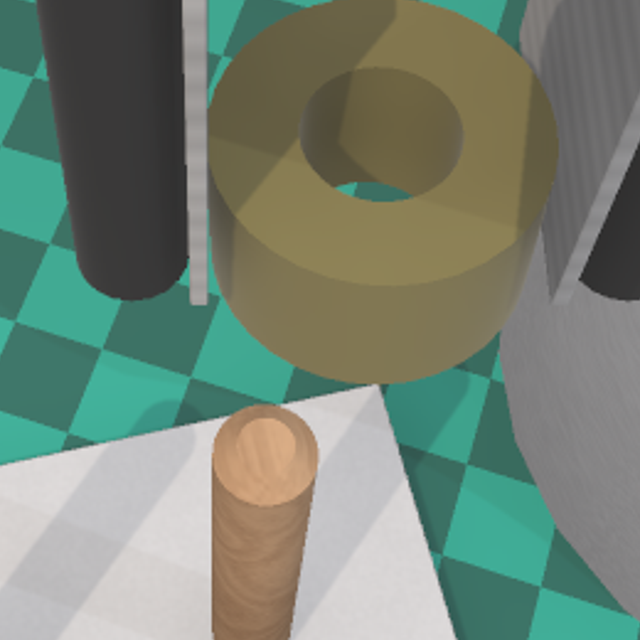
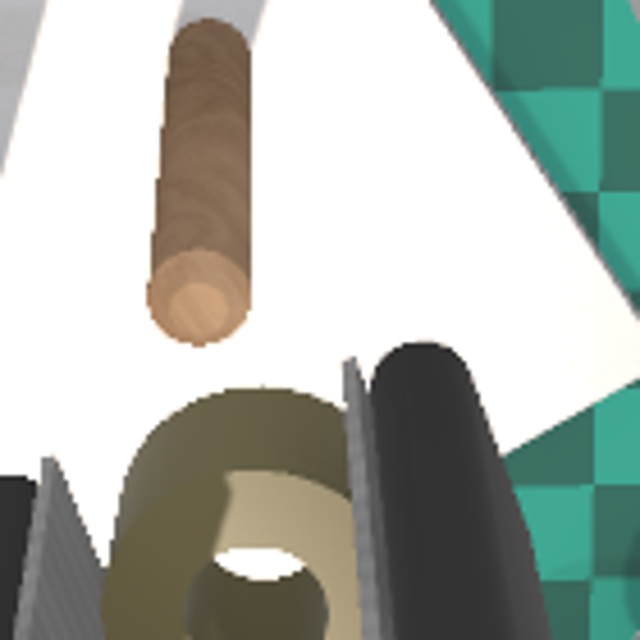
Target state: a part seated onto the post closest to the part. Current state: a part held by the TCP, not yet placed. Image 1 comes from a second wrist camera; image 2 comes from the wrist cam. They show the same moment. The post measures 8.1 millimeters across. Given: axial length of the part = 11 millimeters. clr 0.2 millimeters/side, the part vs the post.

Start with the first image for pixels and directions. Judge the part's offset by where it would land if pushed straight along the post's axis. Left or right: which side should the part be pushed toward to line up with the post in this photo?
left

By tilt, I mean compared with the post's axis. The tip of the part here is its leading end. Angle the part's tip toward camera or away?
away

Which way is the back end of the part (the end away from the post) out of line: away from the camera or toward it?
Away from the camera

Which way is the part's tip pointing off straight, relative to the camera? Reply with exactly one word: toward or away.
toward

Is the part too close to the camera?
No.

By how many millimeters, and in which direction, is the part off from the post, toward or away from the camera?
1 mm away from the camera

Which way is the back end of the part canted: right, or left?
It's canted left.
